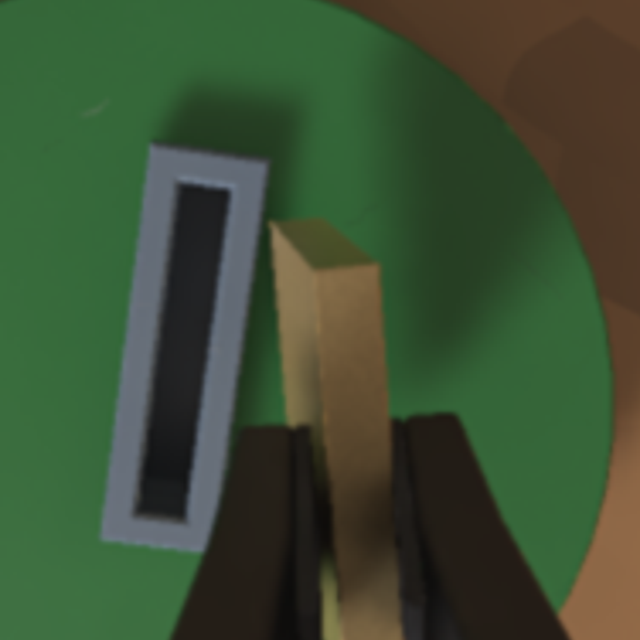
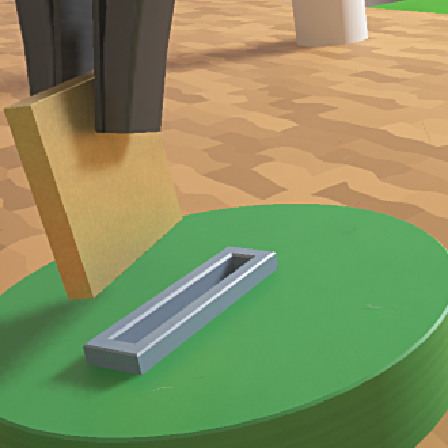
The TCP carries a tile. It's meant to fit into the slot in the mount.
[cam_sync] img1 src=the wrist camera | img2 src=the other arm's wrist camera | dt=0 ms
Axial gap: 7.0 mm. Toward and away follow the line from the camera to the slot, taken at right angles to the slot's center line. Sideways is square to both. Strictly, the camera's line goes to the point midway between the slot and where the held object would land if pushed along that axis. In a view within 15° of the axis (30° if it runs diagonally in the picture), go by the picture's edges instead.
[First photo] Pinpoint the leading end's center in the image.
(310, 394)

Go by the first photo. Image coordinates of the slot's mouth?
(182, 355)

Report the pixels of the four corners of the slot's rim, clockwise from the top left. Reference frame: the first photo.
(179, 181), (232, 189), (186, 520), (135, 514)

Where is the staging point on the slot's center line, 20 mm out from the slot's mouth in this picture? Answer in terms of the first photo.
(176, 395)

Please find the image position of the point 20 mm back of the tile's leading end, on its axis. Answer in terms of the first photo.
(332, 435)

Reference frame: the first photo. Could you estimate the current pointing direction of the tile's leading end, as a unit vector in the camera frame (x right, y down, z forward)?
[-0.12, -0.21, 0.97]

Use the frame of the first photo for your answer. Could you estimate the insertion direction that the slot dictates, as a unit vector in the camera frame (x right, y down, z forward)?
[-0.06, -0.23, 0.97]

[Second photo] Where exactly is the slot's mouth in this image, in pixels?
(188, 293)

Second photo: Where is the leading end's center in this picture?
(131, 255)

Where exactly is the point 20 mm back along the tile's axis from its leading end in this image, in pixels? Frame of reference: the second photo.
(106, 172)

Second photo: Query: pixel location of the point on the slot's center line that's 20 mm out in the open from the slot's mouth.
(171, 208)

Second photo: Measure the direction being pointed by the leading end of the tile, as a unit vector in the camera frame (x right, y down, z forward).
[0.14, 0.92, 0.36]

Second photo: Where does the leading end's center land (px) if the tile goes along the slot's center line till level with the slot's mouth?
(137, 283)

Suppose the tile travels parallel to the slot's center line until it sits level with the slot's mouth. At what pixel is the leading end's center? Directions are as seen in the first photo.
(307, 380)

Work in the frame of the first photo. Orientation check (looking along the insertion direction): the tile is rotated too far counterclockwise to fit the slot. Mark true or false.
True

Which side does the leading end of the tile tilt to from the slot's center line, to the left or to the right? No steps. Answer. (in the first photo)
left

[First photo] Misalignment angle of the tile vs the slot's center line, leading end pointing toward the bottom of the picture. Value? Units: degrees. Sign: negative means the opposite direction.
1

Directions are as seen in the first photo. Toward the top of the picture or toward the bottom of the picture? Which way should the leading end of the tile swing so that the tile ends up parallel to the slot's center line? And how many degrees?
1 deg up

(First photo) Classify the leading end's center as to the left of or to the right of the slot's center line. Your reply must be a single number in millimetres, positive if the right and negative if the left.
14.8

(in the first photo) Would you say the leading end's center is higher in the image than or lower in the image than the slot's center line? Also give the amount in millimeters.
3.2 mm lower
